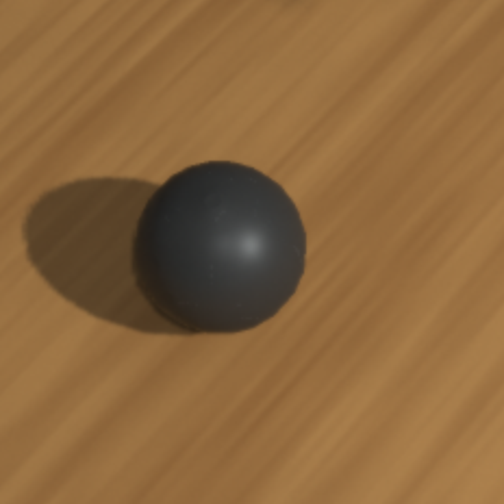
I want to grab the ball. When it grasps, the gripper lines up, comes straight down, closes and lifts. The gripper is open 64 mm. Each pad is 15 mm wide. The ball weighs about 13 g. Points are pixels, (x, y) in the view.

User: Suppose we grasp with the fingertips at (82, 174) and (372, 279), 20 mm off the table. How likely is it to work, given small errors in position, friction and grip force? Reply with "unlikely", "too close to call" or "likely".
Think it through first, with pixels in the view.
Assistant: Way in: clear.
The fingers overlap it by 14 mm from their tips.
Width at the pads: 32 mm
Once gripped, the pads press on it about 10° from head-on.
Weight: about 13 g
Center of mass: (221, 247), 3 mm horizontally from the middle of where it's gripped
The pads can hold that.
Answer: likely
